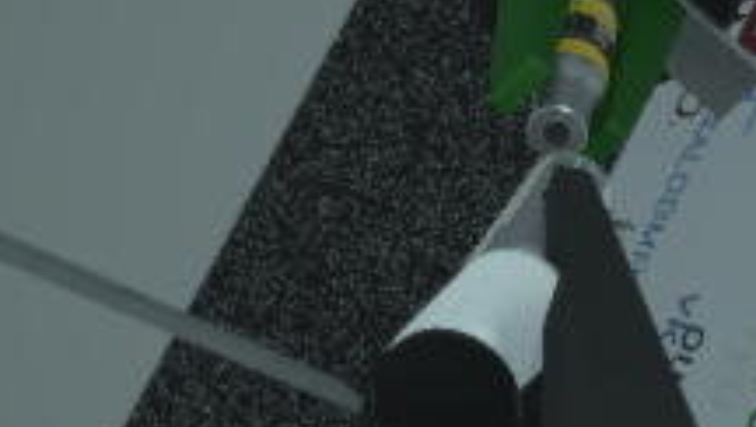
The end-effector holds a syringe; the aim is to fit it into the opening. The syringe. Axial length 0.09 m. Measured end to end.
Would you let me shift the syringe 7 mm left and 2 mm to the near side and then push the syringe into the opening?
No. Tilt the syringe's tail end 7° right and 9° to the far side, pivoting on its leading end. Then make that move, and guide it straight in.

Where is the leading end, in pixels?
(585, 164)

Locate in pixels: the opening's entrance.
(556, 134)

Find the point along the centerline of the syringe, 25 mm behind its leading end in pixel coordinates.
(557, 210)

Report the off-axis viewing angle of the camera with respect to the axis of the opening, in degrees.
29°

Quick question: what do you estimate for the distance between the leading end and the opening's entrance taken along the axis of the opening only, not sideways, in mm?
5 mm

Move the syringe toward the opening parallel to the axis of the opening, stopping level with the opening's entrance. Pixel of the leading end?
(587, 152)

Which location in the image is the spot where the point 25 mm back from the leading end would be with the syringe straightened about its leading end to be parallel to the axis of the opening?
(571, 235)
